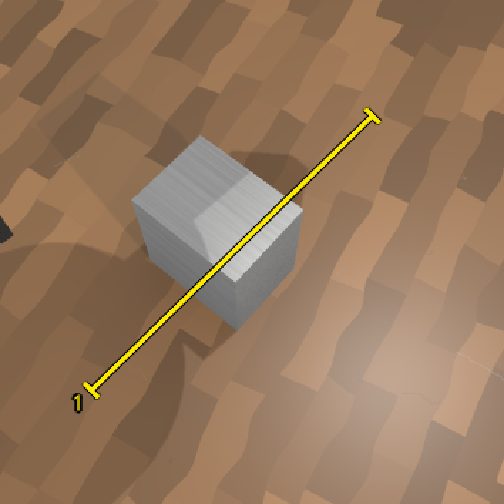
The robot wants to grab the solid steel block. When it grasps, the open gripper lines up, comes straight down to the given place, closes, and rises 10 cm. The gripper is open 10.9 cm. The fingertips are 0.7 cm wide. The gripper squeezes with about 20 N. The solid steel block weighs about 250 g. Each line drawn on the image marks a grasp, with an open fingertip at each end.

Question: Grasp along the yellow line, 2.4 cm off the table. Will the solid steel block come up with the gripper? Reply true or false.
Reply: true
